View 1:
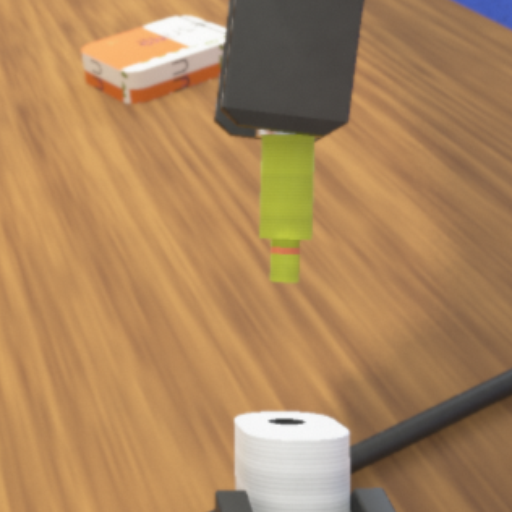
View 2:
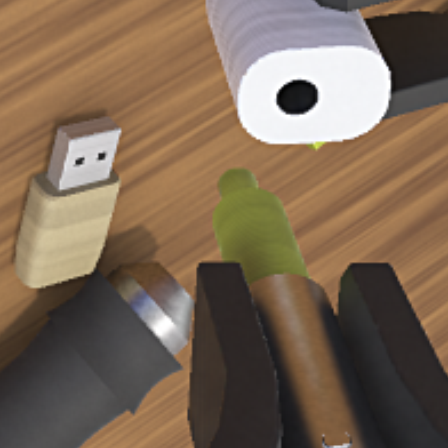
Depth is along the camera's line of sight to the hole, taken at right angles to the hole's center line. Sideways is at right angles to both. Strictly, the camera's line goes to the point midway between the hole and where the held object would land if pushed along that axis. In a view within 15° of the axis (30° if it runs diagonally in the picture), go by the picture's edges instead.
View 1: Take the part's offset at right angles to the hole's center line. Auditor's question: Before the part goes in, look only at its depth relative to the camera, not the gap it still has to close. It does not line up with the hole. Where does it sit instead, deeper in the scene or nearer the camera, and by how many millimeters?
Deeper in the scene, 10.9 mm
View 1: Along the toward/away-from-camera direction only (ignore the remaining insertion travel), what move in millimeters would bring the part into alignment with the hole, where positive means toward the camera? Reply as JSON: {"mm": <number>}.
{"mm": 10.9}
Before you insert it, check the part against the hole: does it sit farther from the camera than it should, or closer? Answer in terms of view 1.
Farther
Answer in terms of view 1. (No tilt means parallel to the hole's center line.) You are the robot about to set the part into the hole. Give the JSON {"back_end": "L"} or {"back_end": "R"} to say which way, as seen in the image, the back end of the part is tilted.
{"back_end": "R"}
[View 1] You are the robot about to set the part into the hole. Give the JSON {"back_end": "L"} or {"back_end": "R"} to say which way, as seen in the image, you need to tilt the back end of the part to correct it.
{"back_end": "L"}
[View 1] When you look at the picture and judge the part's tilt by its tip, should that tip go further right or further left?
The tip should go further right.
